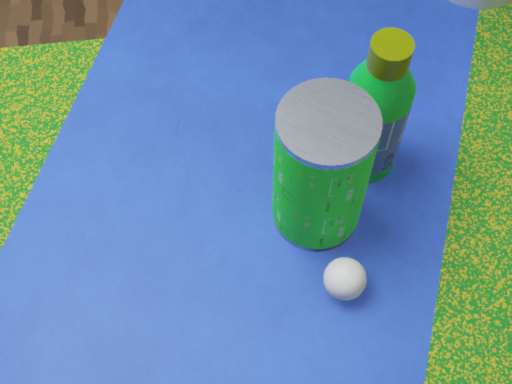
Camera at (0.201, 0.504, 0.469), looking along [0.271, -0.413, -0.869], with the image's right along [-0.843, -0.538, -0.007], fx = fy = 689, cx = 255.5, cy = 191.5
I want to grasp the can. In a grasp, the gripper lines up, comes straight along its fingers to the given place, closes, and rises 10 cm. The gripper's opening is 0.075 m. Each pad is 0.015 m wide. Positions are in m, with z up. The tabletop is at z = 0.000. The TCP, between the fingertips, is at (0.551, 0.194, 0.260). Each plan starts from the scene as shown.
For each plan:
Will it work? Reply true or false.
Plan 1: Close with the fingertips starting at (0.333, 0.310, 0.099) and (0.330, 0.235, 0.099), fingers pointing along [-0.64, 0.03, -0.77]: false
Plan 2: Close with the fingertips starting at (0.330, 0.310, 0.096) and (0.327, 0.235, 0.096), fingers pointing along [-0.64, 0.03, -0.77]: false
